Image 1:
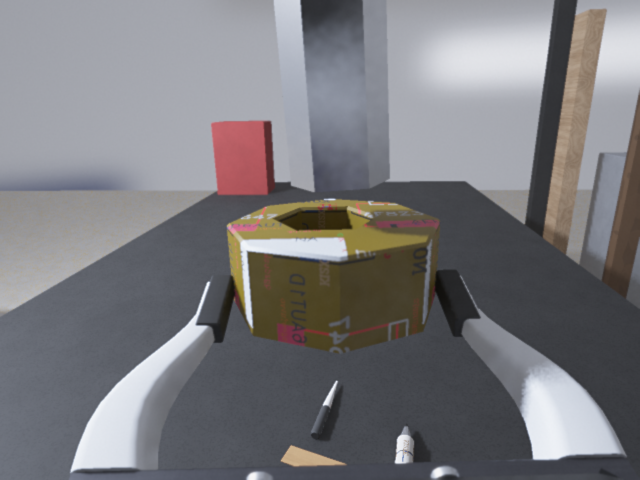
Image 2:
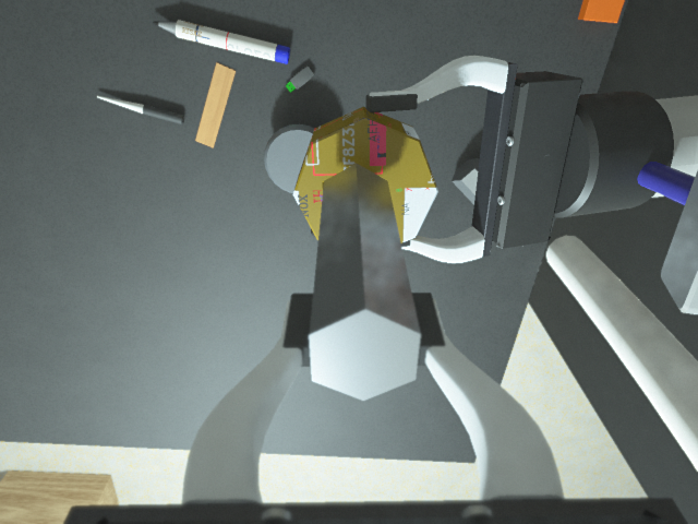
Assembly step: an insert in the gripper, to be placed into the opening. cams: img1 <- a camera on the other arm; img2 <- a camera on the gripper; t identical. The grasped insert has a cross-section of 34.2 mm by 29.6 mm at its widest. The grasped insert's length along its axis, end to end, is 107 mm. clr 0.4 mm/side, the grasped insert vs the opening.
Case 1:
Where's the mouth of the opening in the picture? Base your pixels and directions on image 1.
(324, 217)

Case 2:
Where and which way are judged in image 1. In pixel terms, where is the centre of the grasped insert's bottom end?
(340, 182)

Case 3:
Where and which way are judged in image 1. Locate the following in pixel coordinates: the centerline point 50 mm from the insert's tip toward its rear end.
(331, 21)

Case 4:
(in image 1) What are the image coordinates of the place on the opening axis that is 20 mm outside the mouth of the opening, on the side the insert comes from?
(323, 160)

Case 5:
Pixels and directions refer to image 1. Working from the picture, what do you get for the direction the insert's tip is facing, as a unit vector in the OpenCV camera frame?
[0.07, 0.95, 0.31]

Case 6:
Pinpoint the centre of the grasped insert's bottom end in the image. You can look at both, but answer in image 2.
(355, 197)

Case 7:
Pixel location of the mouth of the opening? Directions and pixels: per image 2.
(355, 199)

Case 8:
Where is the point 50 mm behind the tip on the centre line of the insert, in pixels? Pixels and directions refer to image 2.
(358, 252)

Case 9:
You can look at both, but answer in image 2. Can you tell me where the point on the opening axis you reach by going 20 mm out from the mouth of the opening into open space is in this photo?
(356, 215)

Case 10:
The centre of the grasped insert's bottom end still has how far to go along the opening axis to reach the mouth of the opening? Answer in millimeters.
12.4 mm

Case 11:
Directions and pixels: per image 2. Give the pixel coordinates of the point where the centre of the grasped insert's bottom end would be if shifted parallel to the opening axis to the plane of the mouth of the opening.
(355, 188)

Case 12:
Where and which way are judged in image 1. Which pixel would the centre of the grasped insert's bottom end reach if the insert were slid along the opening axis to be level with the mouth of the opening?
(340, 216)

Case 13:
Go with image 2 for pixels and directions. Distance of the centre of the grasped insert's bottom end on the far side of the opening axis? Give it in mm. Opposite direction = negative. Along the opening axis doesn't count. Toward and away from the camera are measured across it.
-5.5

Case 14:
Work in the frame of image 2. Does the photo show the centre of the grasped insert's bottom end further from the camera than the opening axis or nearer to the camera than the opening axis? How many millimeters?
nearer, 5.5 mm

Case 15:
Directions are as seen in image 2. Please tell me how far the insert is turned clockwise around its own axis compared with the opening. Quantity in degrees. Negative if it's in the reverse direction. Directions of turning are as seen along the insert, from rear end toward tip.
+1.3

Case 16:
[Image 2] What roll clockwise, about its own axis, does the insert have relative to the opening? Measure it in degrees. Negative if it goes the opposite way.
+1.3

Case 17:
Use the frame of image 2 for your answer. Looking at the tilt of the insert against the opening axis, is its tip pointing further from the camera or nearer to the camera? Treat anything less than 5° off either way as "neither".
neither

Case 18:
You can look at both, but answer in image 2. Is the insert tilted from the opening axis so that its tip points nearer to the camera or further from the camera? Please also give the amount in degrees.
nearer, 2.8°

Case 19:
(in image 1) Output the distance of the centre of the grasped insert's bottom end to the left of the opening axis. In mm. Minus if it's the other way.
-5.5
